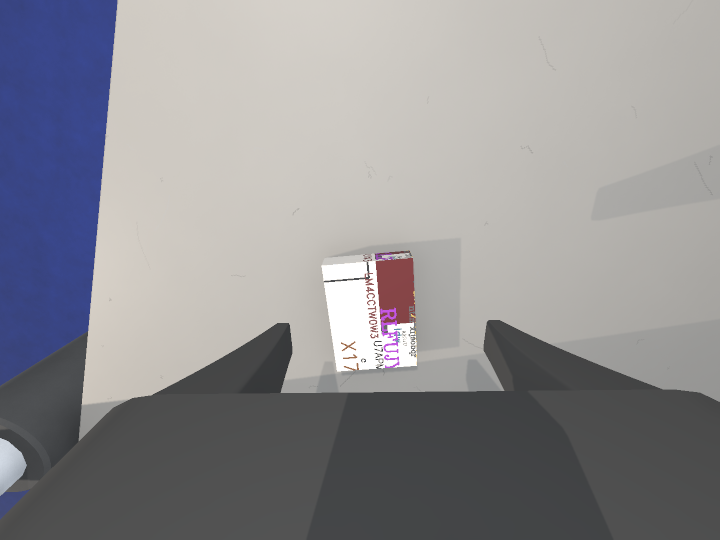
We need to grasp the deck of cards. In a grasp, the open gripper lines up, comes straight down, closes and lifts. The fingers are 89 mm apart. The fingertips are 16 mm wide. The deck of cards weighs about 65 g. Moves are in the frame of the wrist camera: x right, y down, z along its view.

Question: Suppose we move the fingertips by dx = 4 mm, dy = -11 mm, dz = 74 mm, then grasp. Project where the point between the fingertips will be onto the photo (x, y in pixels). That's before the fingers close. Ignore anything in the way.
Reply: (383, 297)

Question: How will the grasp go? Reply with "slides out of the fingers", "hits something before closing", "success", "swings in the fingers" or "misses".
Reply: success
